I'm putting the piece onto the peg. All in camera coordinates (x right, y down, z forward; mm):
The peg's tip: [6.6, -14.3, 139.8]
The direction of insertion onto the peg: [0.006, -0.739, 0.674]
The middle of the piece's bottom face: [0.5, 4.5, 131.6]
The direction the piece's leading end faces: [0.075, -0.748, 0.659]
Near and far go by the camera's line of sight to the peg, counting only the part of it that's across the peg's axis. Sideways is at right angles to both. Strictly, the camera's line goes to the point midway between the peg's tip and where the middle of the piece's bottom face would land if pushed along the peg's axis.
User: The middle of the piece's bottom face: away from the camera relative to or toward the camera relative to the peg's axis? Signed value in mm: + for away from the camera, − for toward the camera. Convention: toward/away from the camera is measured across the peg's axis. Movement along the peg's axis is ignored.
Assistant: 6.4

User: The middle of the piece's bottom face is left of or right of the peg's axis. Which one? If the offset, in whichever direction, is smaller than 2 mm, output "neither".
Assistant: Left

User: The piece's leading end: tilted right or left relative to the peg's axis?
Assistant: Right

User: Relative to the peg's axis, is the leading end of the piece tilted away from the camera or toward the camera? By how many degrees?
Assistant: Toward, 0.8°
